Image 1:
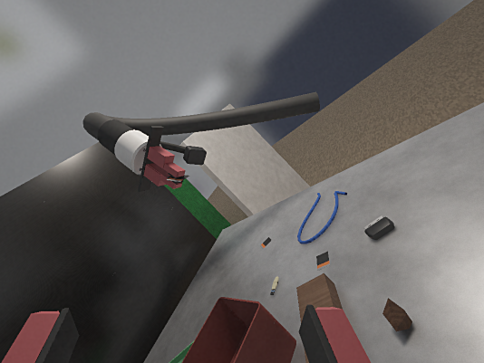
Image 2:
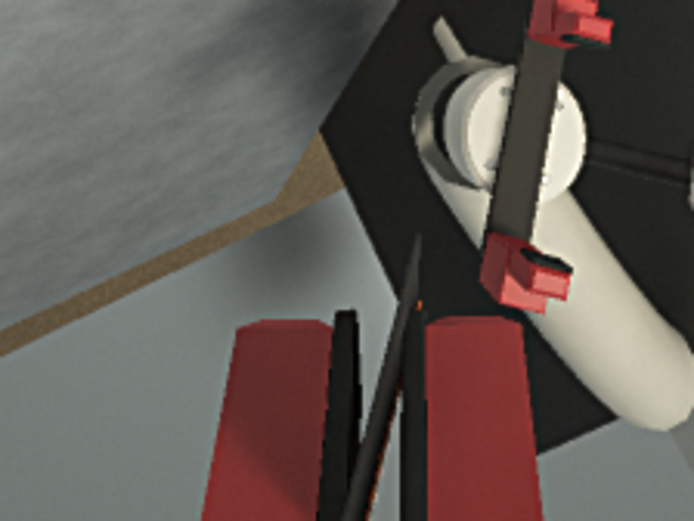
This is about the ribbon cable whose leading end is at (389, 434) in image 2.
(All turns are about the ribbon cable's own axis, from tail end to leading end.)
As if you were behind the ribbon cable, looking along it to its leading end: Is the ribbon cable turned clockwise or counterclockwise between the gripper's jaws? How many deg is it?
Clockwise, 16 degrees
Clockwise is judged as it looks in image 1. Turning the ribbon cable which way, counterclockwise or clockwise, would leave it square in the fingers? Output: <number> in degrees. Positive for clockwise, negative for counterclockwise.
16
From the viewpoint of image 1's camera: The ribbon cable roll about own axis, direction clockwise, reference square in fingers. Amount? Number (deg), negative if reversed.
-16
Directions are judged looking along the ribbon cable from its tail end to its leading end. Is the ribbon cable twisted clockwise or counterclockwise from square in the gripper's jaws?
Clockwise
